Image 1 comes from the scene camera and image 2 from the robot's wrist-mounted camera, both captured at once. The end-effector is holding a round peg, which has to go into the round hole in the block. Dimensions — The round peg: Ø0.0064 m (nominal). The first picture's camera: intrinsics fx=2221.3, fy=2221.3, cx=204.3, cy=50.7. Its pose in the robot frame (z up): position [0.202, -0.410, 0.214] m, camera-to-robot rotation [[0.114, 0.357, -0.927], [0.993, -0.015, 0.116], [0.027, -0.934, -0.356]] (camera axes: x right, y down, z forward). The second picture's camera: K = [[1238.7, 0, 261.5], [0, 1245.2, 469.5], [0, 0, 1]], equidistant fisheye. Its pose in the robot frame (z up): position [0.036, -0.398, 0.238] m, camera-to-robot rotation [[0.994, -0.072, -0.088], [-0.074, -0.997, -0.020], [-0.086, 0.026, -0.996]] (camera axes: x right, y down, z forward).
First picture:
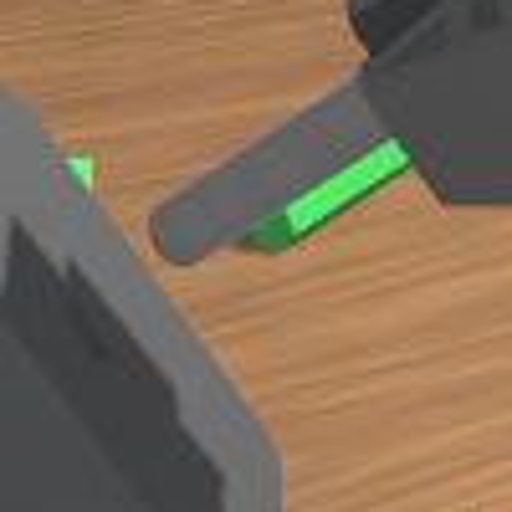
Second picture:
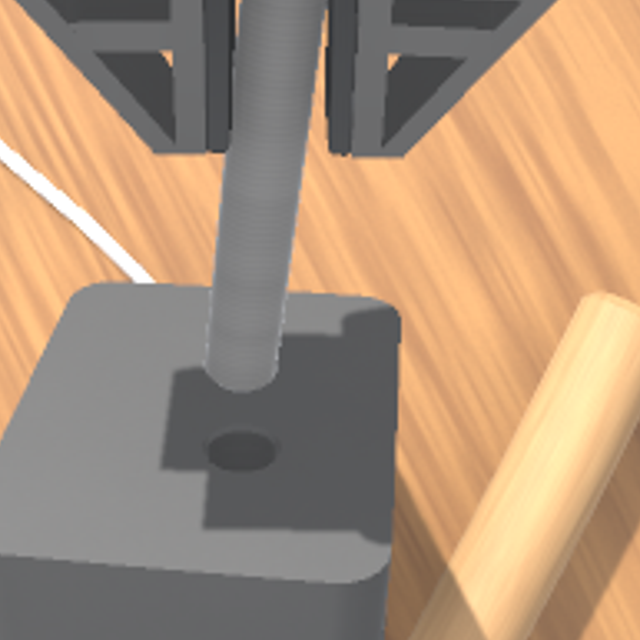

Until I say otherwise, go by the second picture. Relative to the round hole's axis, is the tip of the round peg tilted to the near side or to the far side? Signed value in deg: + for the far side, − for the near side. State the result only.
5.3
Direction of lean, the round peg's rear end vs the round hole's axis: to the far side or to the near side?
Near side
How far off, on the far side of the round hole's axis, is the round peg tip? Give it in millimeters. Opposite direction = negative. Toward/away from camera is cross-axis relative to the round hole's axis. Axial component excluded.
-3.6
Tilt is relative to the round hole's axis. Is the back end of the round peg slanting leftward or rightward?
It slants rightward.
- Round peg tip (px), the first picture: (163, 242)
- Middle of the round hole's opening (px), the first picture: (89, 328)
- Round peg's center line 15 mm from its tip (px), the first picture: (298, 156)
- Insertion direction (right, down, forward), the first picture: [-0.83, 0.51, 0.22]
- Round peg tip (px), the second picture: (239, 376)
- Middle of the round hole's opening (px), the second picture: (241, 447)
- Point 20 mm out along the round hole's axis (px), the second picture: (241, 262)
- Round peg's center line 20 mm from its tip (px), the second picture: (262, 180)
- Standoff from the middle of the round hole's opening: 10.4 mm
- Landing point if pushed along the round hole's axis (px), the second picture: (239, 470)
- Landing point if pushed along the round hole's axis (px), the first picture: (66, 299)
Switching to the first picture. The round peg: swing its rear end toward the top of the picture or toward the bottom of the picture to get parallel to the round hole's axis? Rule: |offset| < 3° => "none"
none
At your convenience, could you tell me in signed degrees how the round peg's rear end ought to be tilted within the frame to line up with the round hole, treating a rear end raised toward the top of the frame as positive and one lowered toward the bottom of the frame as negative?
-2.1°
